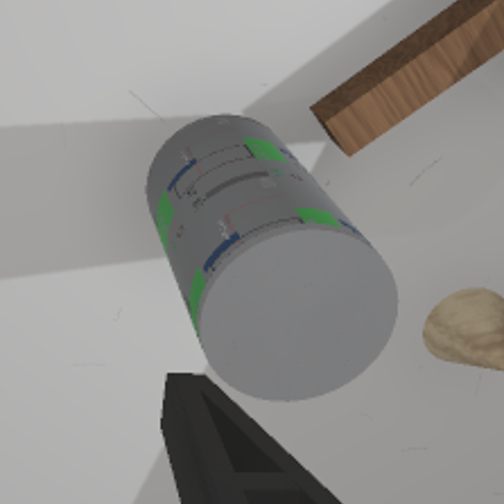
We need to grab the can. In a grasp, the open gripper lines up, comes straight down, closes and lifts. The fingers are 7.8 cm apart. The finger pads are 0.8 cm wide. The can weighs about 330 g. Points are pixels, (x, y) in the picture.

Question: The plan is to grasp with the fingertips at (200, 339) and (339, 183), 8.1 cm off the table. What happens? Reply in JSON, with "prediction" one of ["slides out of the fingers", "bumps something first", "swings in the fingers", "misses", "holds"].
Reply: {"prediction": "holds"}
